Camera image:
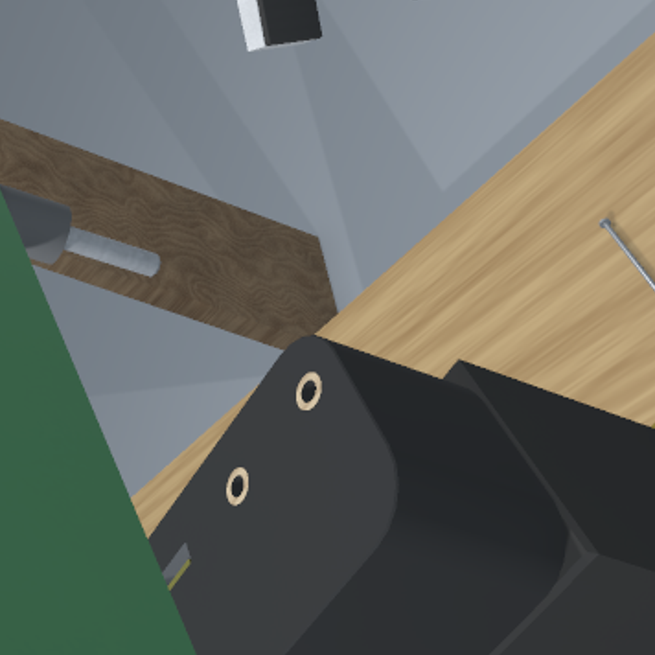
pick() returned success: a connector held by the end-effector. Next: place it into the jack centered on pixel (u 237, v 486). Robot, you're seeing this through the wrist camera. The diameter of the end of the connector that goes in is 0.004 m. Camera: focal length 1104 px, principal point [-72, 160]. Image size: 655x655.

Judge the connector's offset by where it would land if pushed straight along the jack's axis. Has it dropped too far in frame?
No

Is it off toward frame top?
Yes

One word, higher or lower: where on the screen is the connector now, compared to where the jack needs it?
higher

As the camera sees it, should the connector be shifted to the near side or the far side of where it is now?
the far side

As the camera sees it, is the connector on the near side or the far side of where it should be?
the near side
